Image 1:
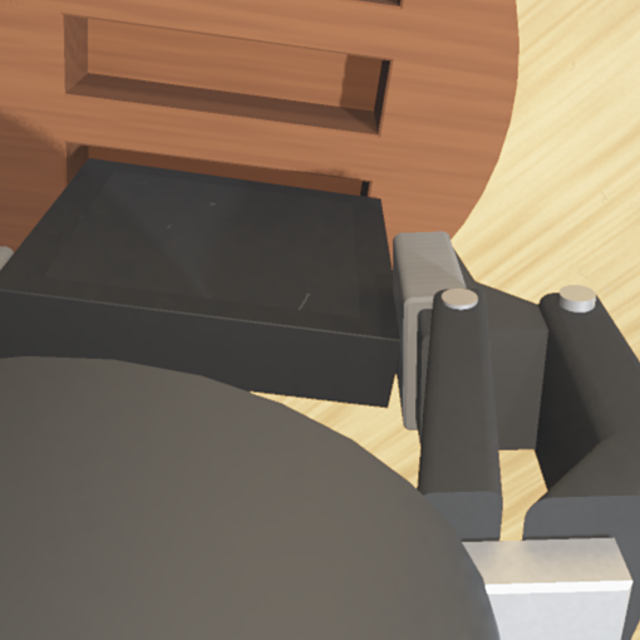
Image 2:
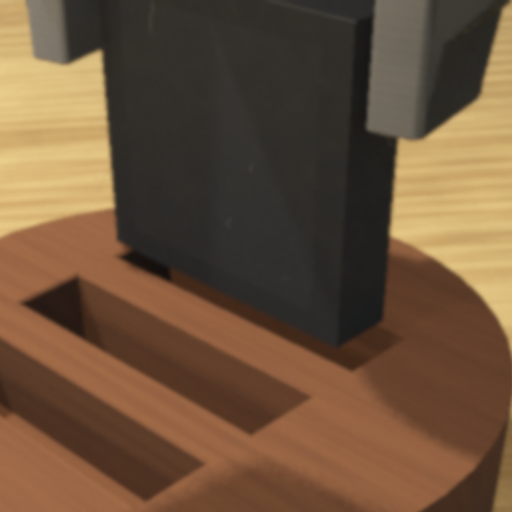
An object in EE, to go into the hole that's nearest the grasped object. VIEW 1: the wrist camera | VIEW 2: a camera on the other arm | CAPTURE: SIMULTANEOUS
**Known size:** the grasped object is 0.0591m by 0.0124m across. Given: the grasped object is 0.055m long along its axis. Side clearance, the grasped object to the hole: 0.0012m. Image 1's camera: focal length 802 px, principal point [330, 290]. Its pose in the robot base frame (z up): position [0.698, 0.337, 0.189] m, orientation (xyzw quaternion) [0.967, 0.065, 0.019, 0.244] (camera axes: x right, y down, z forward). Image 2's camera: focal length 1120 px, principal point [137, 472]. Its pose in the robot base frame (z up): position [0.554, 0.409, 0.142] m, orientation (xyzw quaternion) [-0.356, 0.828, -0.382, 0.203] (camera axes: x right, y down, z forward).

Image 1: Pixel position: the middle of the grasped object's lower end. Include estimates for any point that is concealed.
[234, 206]

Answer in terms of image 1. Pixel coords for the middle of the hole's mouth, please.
[217, 197]

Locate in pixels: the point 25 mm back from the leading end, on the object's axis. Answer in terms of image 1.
[220, 260]

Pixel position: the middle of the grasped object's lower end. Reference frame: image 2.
[240, 279]

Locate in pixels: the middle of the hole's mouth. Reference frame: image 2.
[250, 293]

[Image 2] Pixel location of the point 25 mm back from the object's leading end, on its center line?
[239, 154]

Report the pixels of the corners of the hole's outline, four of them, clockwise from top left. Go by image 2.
[115, 255], [168, 230], [406, 336], [351, 370]

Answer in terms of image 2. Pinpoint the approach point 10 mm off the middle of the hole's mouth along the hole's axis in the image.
[250, 245]

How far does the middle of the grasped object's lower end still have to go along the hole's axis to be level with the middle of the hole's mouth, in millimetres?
1.1 mm

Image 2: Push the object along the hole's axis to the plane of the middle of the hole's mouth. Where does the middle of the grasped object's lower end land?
[240, 284]

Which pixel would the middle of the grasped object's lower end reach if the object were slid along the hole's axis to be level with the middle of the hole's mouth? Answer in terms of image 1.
[234, 204]

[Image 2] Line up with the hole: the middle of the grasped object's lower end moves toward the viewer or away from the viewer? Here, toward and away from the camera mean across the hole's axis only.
Toward

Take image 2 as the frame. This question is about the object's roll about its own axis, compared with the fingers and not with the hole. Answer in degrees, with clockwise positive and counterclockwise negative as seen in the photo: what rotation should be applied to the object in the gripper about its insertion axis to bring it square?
-11°

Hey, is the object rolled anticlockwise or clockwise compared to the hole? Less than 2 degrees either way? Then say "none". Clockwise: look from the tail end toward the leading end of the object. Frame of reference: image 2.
none

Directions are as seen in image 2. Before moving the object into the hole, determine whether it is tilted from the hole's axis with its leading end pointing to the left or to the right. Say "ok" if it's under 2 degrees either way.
ok

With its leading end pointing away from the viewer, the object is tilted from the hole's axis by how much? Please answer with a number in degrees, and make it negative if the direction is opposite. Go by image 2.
0

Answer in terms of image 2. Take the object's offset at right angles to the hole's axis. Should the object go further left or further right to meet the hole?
right

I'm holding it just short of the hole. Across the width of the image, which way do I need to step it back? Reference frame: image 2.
To the right.
